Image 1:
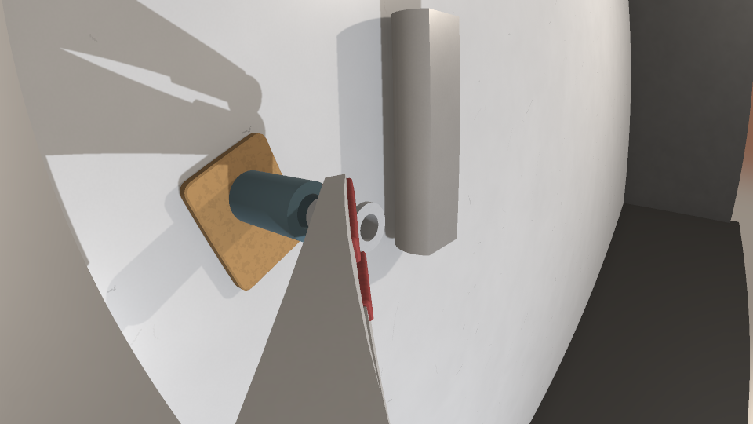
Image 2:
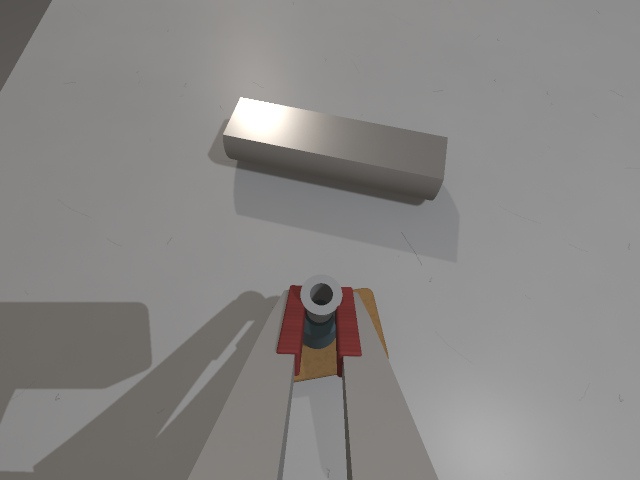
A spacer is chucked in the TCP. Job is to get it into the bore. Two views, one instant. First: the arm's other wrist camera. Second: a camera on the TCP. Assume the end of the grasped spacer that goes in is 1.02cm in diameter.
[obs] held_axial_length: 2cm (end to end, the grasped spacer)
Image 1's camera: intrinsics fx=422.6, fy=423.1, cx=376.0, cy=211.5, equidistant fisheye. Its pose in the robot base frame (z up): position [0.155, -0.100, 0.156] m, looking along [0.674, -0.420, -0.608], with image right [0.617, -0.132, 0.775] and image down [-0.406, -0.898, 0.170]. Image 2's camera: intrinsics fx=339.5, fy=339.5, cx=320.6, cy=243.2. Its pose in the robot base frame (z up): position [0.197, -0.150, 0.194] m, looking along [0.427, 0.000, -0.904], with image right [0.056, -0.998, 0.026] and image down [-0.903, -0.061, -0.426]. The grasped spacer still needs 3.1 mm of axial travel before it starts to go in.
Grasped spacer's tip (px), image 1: [318, 214]
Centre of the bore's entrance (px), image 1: [311, 212]
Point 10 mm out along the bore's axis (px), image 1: [334, 217]
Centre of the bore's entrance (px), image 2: [318, 311]
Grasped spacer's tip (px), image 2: [320, 309]
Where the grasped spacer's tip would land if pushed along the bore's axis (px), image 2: [319, 311]
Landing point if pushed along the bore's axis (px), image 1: [311, 213]

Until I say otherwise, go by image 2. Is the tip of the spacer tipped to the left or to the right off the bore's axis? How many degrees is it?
0 degrees

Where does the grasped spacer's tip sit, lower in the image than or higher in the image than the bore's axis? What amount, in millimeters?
0.1 mm higher
